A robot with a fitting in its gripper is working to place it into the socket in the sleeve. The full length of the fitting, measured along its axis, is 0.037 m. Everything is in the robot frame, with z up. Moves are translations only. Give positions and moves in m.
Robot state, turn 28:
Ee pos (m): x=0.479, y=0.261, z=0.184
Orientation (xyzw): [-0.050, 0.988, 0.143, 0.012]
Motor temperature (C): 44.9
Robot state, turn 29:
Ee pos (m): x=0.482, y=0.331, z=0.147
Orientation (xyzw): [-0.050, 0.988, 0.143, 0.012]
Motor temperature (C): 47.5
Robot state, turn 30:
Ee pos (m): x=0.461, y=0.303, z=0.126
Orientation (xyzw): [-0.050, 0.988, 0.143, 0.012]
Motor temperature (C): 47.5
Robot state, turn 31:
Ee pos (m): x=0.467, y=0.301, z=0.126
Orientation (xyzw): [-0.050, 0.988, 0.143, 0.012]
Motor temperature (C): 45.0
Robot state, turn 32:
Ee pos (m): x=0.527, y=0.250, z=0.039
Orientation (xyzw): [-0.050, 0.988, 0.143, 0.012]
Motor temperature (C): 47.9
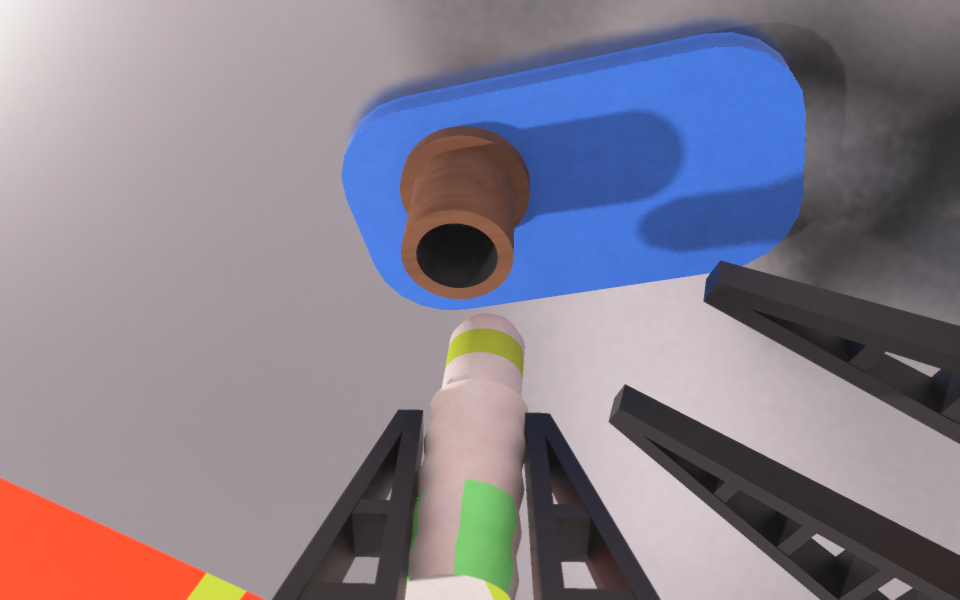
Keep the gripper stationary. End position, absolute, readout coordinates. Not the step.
x=0.527, y=0.250, z=0.039
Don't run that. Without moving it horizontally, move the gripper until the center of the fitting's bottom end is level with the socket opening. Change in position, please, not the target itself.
x=0.000, y=0.000, z=-0.002
